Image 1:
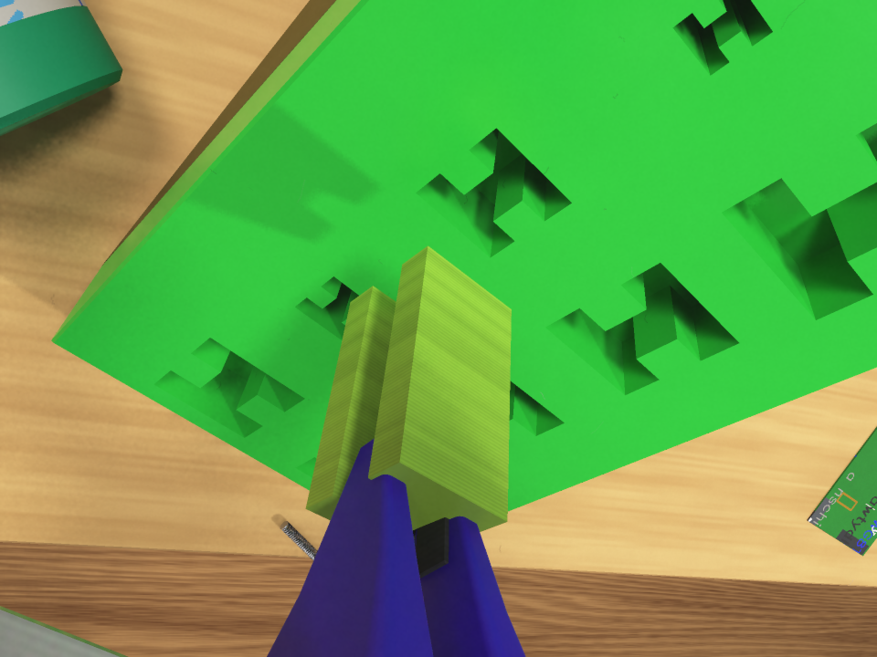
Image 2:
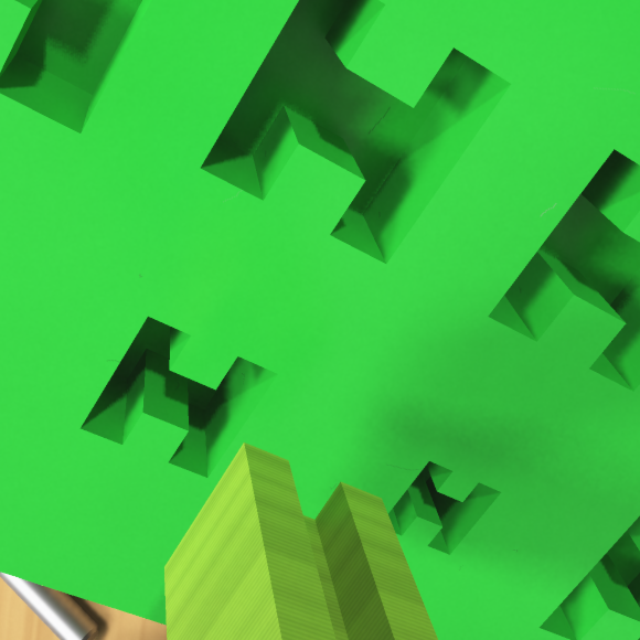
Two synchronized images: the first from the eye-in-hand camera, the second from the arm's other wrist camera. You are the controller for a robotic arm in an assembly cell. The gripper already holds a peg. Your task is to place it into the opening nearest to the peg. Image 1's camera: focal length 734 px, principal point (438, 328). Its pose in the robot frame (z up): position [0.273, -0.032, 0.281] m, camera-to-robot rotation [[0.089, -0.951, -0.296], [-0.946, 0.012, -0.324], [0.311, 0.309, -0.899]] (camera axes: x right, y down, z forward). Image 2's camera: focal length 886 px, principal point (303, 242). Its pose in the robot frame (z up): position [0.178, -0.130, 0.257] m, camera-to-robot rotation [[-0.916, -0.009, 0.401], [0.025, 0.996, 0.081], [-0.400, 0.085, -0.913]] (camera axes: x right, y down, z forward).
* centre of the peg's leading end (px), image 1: (430, 305)
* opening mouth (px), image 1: (493, 197)
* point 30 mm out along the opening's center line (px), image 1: (480, 293)
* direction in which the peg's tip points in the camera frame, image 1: [0.08, -0.75, 0.66]
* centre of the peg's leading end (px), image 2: (273, 532)
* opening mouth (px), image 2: (179, 401)
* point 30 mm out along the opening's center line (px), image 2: (180, 534)
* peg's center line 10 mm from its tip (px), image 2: (284, 582)
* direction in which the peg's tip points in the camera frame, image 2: [-0.17, -0.37, 0.91]
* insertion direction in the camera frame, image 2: [-0.13, -0.42, 0.90]
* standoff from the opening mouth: 23 mm
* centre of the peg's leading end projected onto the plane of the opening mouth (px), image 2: (259, 433)
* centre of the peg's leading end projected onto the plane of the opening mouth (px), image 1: (444, 234)
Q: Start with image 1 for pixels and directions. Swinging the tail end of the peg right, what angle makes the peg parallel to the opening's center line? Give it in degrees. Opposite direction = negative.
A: -3.1
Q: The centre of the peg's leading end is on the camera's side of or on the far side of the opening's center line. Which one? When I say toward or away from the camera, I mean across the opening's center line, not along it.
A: far side
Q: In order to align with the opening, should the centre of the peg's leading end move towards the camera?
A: yes
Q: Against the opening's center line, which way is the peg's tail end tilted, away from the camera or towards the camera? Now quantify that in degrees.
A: 2.8° away
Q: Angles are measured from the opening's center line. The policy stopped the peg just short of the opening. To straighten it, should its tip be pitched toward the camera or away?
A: Its tip should be pitched away from the camera.
